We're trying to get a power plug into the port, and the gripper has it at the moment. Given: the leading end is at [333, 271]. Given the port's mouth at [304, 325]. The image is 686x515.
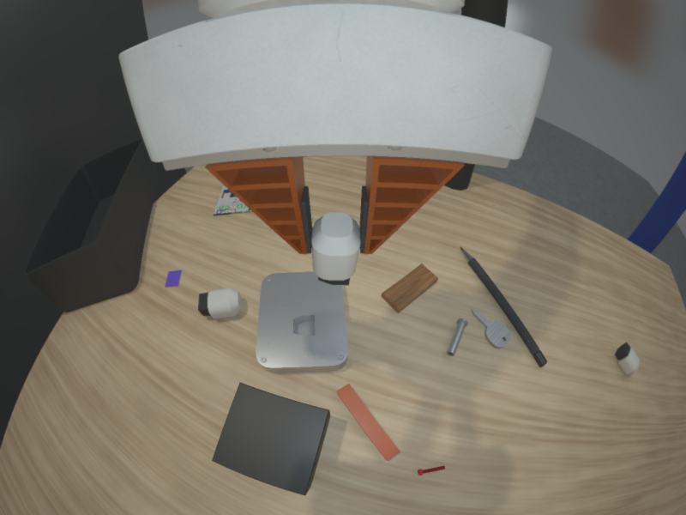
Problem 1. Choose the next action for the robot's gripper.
Tilt the power plug's rear end 3° away from the camera, pivoting on its leading end. Turn it 5° counterclockwise, as seen from its rear end. Shift the power plug 21 mm left and 5 mm away from the camera. Then guide it straight in.
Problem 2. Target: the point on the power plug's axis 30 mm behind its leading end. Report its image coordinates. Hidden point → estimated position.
[336, 229]
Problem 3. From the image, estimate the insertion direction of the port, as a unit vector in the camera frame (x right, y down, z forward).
[-0.02, 0.63, 0.78]
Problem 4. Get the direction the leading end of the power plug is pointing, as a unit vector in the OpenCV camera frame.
[-0.06, 0.59, 0.80]
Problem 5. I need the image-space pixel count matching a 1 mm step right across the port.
1.4
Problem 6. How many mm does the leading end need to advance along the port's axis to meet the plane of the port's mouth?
67 mm
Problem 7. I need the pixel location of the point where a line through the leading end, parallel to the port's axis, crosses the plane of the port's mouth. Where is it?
[334, 328]
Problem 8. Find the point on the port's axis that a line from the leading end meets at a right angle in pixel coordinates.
[291, 267]
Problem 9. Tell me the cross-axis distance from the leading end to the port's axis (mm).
21 mm
